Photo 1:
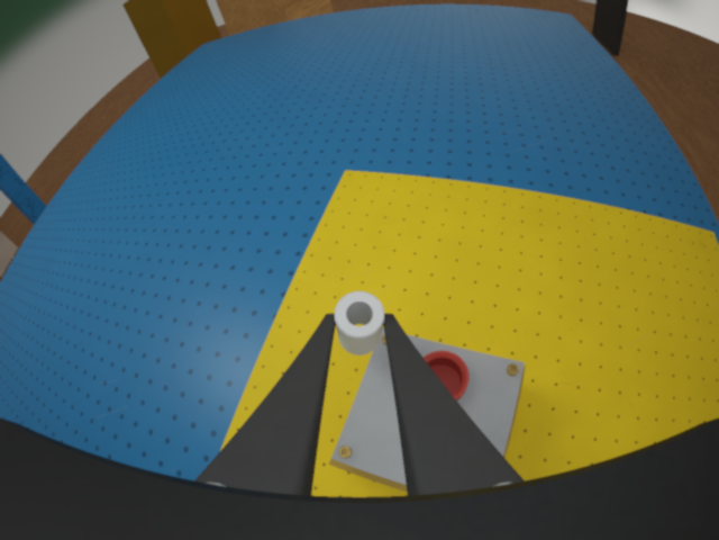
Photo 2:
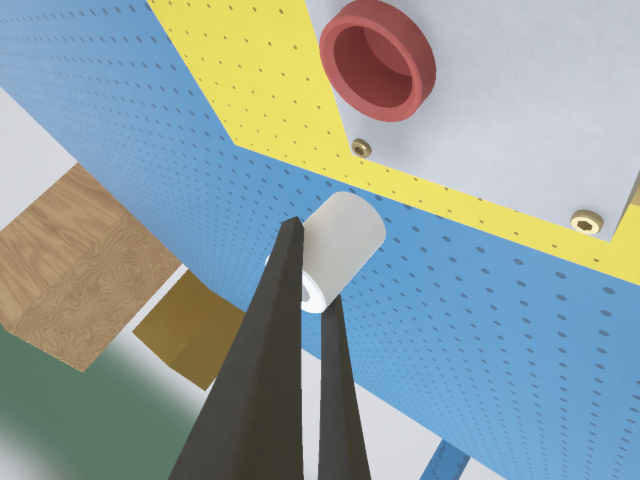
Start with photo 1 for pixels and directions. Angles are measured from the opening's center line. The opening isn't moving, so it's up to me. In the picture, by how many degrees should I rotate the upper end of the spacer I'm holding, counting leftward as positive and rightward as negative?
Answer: 9°
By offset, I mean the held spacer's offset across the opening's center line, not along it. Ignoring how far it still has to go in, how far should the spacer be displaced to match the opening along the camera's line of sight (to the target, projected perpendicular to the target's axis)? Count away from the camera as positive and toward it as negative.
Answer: -26 mm
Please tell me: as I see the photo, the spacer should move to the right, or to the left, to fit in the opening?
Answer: To the right
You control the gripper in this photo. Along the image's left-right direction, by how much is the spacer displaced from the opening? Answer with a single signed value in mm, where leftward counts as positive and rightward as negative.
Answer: +34 mm
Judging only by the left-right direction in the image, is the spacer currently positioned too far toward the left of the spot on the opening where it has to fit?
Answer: Yes
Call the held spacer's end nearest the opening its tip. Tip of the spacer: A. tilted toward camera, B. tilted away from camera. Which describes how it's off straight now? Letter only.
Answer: B
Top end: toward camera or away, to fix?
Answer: away
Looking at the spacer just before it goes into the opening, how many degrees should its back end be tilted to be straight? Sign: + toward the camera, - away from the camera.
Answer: -8°
